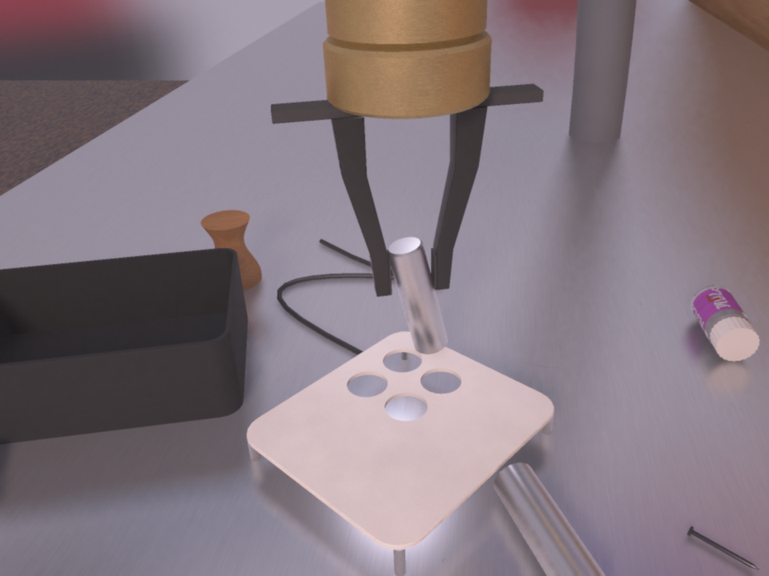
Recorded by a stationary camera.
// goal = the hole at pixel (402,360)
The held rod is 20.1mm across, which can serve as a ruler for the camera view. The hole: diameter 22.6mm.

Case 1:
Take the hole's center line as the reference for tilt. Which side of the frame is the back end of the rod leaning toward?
Left

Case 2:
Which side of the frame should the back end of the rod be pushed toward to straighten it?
Right

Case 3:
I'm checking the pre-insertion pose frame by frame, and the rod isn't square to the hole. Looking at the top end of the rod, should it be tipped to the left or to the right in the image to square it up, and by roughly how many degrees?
To the right, about 12°

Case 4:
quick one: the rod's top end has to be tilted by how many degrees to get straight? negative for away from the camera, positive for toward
-2°

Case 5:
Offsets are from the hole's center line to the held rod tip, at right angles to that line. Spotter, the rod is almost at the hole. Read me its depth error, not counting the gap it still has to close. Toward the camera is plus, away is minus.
-12.4 mm

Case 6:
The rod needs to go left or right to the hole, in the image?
Left

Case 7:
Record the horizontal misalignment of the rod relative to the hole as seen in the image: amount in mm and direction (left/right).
17.0 mm right
